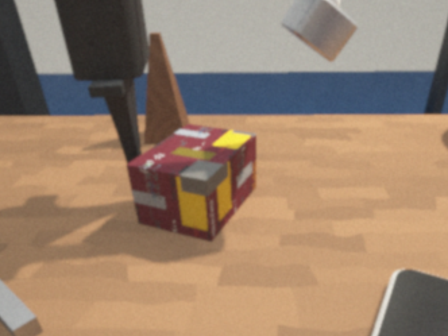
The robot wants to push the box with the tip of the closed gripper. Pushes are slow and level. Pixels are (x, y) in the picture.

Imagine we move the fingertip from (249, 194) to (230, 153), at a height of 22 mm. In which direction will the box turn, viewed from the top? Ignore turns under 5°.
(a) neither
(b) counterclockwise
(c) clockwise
b
